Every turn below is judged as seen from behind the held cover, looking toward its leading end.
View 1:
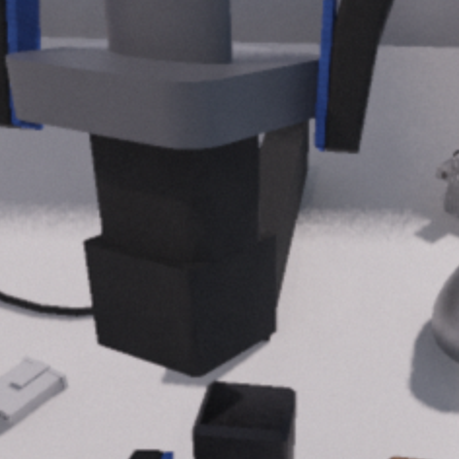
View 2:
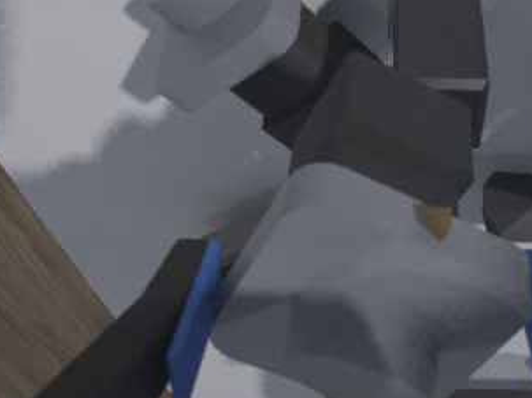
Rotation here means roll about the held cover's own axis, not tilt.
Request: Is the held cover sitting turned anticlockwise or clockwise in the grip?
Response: clockwise
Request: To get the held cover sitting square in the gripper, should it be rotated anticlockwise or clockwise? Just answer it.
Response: anticlockwise
